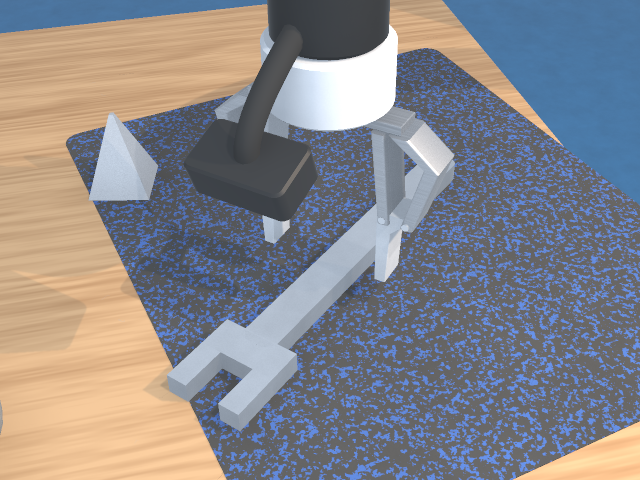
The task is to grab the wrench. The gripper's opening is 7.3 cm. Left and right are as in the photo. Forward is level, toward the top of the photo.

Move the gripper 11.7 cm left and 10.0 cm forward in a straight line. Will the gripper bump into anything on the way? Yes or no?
Yes
